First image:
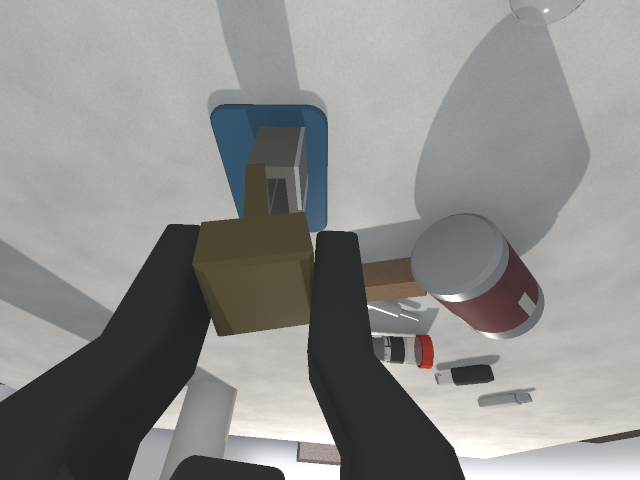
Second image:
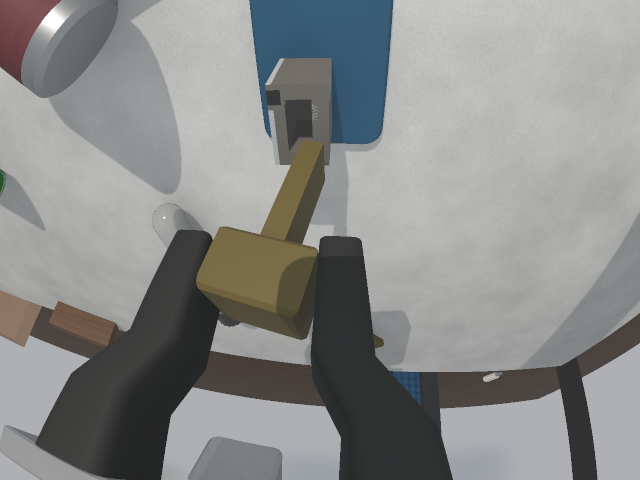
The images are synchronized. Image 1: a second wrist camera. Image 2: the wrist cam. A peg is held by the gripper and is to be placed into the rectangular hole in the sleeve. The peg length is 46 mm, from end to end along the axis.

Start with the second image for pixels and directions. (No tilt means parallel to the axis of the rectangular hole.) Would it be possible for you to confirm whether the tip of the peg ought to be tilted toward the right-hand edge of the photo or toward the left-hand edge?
It ought to be tilted toward the left-hand edge.
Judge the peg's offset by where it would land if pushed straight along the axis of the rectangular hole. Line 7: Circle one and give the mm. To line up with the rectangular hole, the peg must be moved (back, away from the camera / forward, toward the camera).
Forward, toward the camera, 7.3 mm
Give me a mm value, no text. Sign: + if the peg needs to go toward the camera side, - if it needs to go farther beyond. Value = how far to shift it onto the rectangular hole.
7.3
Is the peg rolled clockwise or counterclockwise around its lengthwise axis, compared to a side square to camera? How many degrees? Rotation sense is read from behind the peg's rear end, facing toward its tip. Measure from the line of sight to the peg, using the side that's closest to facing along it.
18 deg counterclockwise
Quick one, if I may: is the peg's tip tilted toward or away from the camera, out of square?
Toward
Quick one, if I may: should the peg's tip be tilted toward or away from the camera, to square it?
Away
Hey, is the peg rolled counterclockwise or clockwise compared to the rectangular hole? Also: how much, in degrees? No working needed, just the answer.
1 deg clockwise
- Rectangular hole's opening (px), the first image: [277, 198]
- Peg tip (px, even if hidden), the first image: [258, 185]
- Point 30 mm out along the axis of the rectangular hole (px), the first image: [261, 272]
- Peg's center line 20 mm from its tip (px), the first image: [259, 222]
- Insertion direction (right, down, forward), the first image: [0.06, -0.75, 0.65]
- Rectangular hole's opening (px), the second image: [299, 127]
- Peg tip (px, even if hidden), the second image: [315, 159]
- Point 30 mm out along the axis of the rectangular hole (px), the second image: [283, 201]
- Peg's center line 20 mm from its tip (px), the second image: [292, 216]
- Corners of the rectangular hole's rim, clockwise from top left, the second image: [284, 100], [311, 99], [313, 152], [289, 152]
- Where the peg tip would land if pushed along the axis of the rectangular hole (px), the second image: [316, 152]
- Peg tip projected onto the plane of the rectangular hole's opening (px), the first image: [260, 178]
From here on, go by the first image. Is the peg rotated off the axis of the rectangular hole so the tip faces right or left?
Left
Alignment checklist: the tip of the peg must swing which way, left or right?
right
